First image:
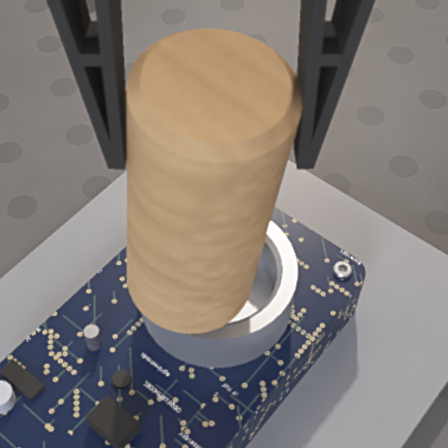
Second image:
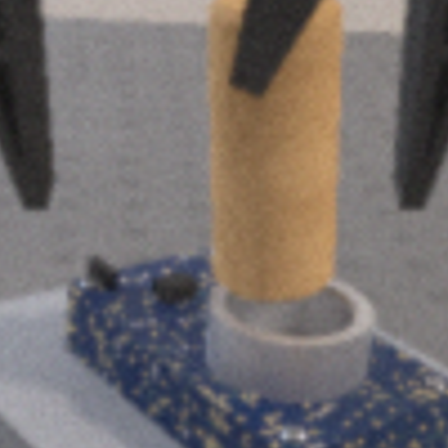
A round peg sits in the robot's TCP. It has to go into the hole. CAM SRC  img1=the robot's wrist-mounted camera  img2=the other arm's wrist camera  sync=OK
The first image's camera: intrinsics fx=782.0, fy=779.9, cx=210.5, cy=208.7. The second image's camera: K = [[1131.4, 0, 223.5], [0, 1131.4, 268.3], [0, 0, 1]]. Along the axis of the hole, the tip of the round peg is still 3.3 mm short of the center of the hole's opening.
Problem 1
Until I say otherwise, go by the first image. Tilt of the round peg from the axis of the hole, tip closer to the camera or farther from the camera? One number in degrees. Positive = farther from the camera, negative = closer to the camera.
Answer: 3.9

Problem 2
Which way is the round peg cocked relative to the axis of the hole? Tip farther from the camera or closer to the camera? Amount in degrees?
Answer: farther, 3.9°

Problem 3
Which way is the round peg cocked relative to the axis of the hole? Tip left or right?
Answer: left

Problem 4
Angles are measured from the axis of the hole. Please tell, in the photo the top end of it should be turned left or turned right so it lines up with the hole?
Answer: left

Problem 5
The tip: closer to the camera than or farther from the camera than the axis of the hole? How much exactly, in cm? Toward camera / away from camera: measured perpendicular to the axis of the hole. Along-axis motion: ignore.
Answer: closer, 0.54 cm

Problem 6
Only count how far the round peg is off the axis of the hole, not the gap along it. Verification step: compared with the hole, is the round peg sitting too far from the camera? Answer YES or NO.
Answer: NO

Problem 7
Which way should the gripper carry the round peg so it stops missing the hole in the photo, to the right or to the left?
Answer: It should carry it to the right.

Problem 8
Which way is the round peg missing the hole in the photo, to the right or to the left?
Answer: It's missing it to the left.
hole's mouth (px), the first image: (216, 267)
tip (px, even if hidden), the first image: (189, 280)
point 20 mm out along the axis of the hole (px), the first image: (217, 213)
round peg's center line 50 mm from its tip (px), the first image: (209, 135)
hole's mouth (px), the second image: (291, 305)
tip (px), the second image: (273, 277)
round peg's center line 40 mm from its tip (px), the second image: (274, 106)
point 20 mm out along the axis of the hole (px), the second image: (300, 220)
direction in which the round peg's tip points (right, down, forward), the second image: [0.02, 0.88, 0.48]
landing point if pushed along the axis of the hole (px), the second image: (272, 290)
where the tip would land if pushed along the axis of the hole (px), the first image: (189, 288)
